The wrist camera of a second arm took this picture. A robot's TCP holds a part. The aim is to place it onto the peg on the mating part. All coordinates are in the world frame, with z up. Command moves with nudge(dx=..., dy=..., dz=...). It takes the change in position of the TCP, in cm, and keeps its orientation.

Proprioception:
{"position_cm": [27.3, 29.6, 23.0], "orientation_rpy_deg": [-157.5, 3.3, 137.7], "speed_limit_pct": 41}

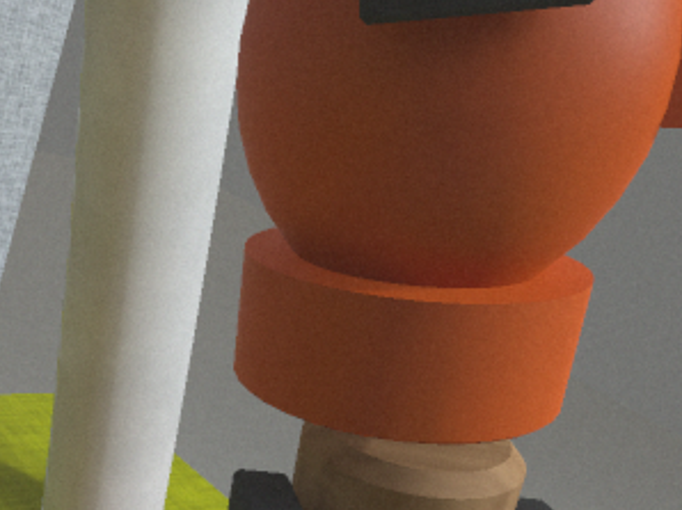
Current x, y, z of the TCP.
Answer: [27.3, 29.6, 23.0]
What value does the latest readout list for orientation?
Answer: [-157.5, 3.3, 137.7]
